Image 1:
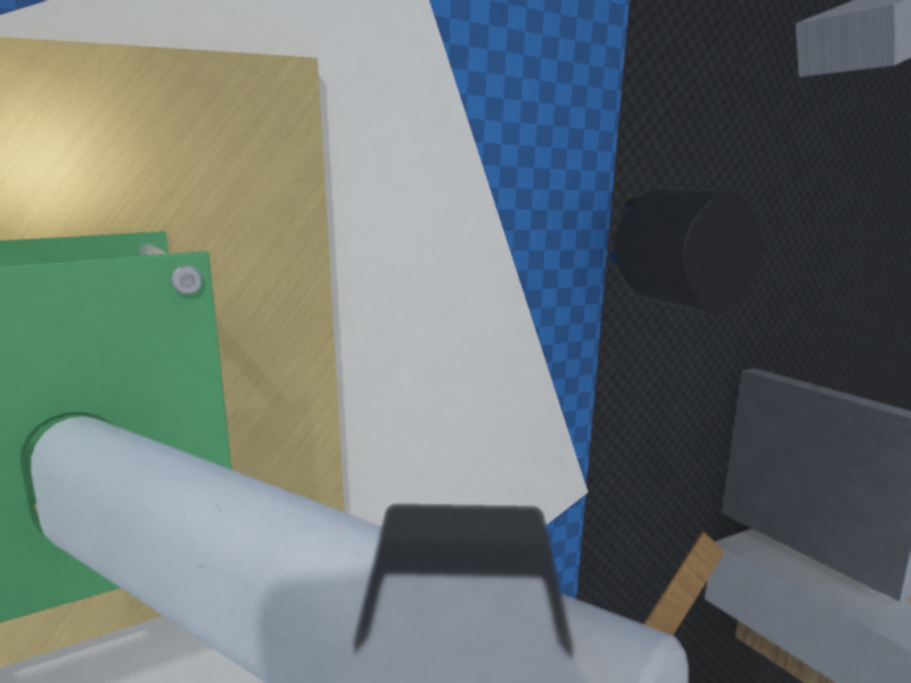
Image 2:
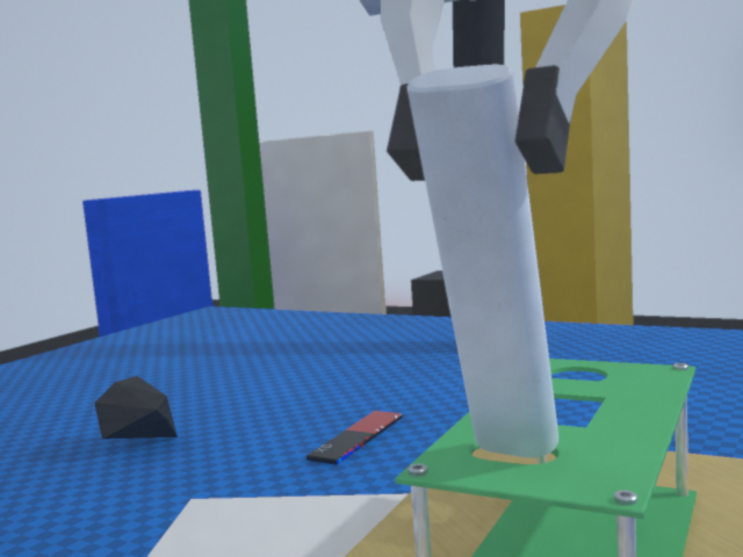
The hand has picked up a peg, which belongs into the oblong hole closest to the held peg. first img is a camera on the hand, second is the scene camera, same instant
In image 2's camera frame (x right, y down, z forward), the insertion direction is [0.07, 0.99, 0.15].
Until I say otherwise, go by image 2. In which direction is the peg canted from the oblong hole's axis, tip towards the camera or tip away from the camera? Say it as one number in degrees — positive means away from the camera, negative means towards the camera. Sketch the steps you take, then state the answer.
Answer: If it were straight, the peg would be seen about 69° from end-on
It's seen about 48° from end-on
Its back end leans 69 - 48 = 21° towards the camera, so its tip points away from the camera
Answer: 21
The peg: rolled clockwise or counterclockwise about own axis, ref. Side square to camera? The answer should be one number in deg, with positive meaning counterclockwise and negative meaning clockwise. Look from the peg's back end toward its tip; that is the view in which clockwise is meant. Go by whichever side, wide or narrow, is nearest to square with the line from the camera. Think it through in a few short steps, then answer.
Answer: Across its tip, its midline runs from (479, 433) to (554, 445)
Square to the camera, that would run from (477, 444) to (555, 434)
So it's rolled about 23° clockwise
Answer: -23
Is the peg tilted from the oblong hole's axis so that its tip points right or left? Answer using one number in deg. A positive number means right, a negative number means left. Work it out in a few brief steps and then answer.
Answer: Tip at (516, 439)
50 mm back along its center line: (496, 312)
If it were straight, that would be at (509, 289)
The difference has a component of 14.0 px left
At about 3.29 px/mm, that's 14.0 / 3.29 = 4.3 mm
Its back end leans asin(4.3 / 50) = 5° that way, so its tip points right
Answer: 5
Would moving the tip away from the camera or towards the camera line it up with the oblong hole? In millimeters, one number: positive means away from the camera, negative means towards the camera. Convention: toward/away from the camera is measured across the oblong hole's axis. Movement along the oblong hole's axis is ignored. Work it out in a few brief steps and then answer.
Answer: Image 2: tip at (516, 439), oblong hole at (513, 451)
Image 1: tip at (77, 481), oblong hole at (78, 479)
Let g be the gap along the axis, d the offset away from image 2's camera, and s the offset to the right in image 2
s ≈ 1.2 mm
In image 2 it looks 3.8 mm out along the axis: 0.93 g + 0.37 d = 3.8
In image 1 it looks -0.1 mm across the axis (right is positive): -0.94 d - 0.33 s = -0.1
Solving: g = 4.2 mm, d = -0.3 mm
Answer: 0.3
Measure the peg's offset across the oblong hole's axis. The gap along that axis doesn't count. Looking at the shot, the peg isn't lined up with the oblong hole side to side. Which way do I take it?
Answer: Left
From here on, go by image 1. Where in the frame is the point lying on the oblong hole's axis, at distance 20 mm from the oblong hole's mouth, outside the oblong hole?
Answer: (83, 520)
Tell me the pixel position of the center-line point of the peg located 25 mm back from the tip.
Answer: (141, 513)
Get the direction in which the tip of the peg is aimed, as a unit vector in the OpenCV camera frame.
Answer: [-0.79, -0.12, 0.60]
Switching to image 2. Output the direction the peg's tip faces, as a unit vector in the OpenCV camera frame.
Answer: [0.21, 0.85, 0.48]
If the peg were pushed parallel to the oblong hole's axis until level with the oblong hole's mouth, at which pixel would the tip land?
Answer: (516, 451)
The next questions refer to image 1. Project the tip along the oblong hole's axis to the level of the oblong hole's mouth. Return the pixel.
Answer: (76, 473)
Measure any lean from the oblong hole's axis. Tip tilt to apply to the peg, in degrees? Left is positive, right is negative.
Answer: -22°
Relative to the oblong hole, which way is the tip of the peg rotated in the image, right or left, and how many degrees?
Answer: Left, 22 degrees
